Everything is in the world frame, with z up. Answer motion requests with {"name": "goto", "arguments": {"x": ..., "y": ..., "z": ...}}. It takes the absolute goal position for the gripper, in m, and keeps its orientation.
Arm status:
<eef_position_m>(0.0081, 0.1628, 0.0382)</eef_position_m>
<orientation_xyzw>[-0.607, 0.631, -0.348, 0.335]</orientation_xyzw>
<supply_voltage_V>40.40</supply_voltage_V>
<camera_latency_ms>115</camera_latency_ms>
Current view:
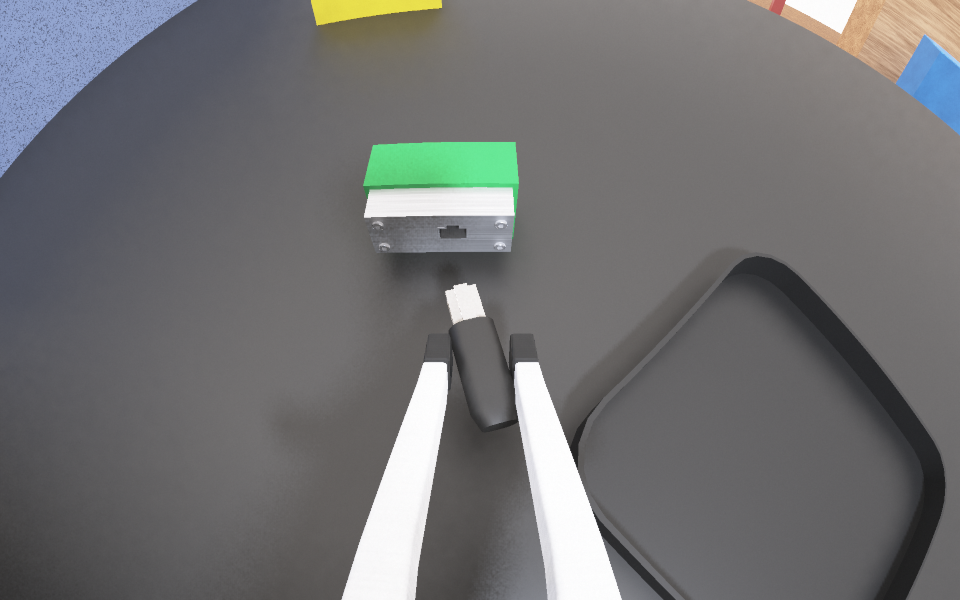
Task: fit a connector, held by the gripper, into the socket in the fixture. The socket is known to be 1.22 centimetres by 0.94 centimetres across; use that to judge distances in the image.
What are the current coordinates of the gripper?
(0.0081, 0.1628, 0.0382)
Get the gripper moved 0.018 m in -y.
{"name": "goto", "arguments": {"x": 0.0081, "y": 0.1448, "z": 0.0382}}
